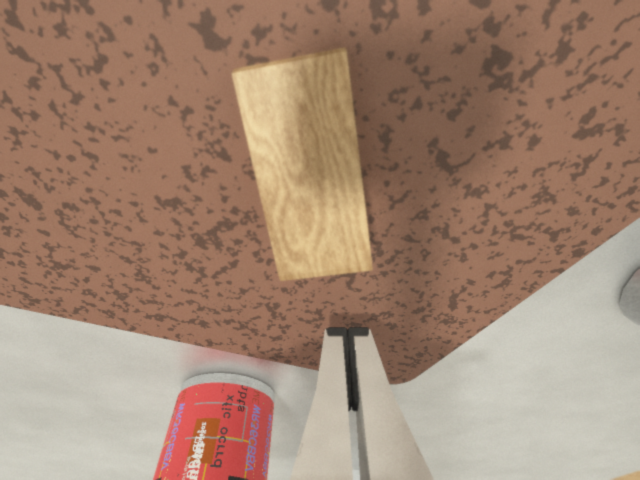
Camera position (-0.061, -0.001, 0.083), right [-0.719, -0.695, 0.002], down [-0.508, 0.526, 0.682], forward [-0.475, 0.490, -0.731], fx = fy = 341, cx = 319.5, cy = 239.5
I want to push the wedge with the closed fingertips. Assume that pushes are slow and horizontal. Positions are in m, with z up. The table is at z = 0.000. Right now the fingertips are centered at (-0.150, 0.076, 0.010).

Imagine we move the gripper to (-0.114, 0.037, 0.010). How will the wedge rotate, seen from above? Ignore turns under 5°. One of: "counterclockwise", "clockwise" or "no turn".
counterclockwise

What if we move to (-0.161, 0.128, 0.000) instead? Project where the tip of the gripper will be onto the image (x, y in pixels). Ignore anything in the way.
(282, 365)
